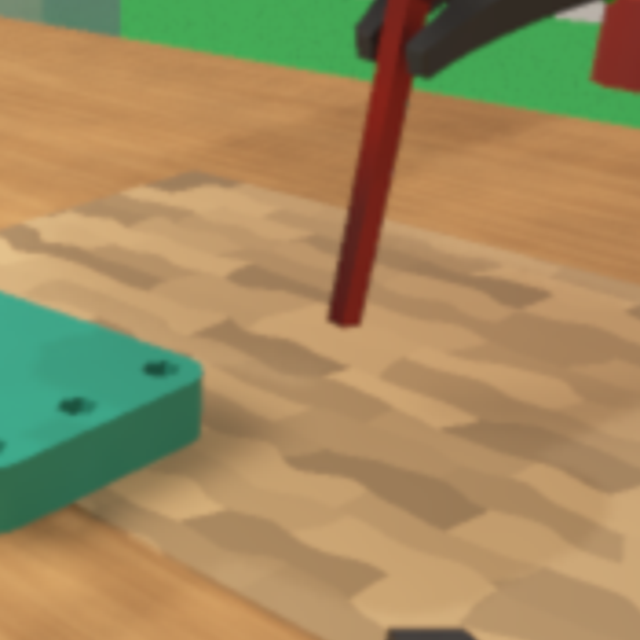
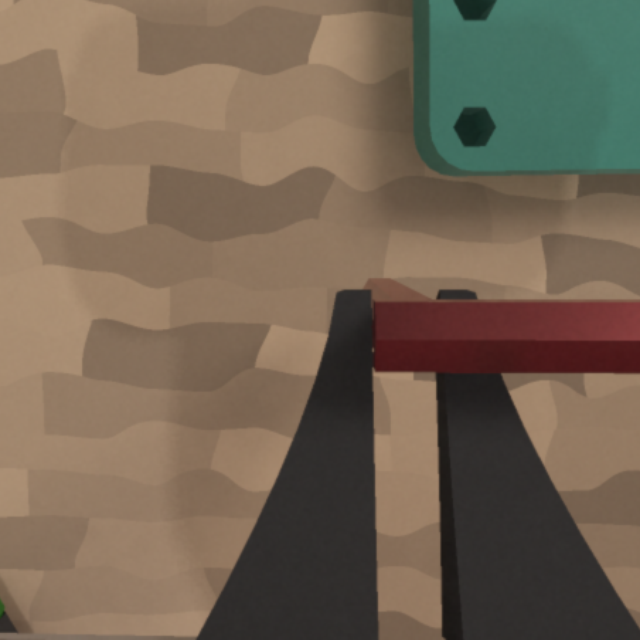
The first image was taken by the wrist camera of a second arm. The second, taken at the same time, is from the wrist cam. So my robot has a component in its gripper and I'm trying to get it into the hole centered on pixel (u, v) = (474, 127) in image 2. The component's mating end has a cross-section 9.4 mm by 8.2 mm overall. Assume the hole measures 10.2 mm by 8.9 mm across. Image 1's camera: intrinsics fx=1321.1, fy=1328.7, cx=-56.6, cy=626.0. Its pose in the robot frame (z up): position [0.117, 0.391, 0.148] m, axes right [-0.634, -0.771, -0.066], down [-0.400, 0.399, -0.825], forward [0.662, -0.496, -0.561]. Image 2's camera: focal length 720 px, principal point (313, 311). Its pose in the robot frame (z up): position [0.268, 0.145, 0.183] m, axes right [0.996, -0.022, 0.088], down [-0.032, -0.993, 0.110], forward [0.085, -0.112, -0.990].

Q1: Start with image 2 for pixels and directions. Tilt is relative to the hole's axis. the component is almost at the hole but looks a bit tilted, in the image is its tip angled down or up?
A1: its tip is angled down.

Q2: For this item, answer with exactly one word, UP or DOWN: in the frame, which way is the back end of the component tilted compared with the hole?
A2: UP

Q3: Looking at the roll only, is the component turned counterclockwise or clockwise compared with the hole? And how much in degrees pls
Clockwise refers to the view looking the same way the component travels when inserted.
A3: 1° clockwise

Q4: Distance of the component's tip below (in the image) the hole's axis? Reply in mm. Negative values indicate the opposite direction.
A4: 38

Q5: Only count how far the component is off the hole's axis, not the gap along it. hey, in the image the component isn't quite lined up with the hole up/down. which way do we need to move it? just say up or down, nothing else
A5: up

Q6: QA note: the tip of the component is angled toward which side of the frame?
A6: Right

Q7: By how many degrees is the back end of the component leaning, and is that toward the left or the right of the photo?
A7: 7°, toward the left.
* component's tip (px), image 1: (344, 321)
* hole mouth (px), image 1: (160, 369)
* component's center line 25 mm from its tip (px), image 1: (364, 221)
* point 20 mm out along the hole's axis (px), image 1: (163, 288)
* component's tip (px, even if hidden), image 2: (379, 296)
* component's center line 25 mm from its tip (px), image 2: (386, 304)
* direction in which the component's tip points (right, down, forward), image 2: [0.04, -0.08, 1.00]
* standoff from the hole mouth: 7 mm
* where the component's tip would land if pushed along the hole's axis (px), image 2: (373, 293)
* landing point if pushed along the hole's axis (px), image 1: (341, 348)

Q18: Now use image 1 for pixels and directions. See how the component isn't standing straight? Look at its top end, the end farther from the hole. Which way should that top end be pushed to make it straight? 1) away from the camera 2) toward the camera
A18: 1

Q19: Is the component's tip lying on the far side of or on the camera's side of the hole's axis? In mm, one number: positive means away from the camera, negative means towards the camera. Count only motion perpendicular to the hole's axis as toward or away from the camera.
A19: 15

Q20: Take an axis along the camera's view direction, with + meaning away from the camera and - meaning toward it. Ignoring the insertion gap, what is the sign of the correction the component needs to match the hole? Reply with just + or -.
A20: -
